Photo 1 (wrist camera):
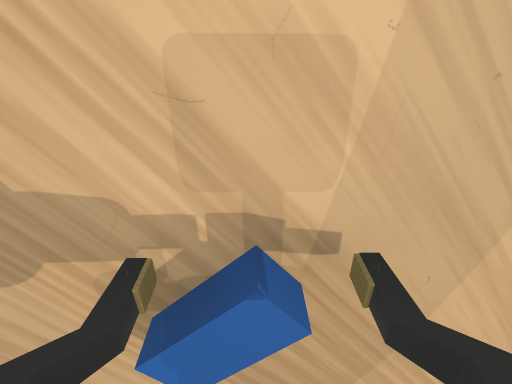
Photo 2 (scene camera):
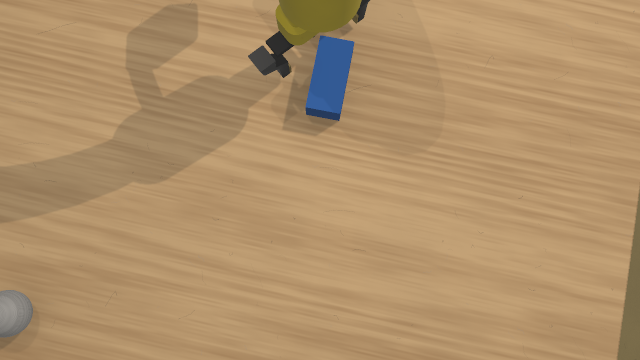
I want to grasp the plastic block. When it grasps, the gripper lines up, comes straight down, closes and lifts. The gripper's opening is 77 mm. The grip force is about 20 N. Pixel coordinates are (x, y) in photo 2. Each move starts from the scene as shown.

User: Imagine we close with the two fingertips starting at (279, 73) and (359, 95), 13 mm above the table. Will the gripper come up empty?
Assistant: No.

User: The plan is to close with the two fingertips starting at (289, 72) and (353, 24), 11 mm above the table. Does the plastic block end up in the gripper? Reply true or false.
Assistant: false

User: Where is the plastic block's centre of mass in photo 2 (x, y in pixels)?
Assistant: (329, 78)

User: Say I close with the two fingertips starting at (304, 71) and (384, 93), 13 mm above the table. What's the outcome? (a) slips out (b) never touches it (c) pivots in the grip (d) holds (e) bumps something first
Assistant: d

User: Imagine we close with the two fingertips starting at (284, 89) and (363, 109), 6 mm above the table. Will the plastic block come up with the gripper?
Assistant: Yes.

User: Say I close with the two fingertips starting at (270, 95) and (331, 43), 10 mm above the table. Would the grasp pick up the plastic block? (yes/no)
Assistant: no

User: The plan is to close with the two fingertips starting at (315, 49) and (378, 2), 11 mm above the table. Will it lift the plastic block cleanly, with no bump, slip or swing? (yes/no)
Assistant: no

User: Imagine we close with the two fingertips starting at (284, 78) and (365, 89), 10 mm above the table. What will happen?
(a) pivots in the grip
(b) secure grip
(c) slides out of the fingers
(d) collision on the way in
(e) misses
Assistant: b

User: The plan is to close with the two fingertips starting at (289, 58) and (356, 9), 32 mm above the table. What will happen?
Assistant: The fingers miss it, and close on air.

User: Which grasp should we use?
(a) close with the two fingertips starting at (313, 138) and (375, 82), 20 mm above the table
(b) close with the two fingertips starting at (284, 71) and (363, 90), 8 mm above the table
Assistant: (b)

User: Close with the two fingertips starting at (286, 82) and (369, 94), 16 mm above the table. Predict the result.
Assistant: It's held firmly, and lifts cleanly.
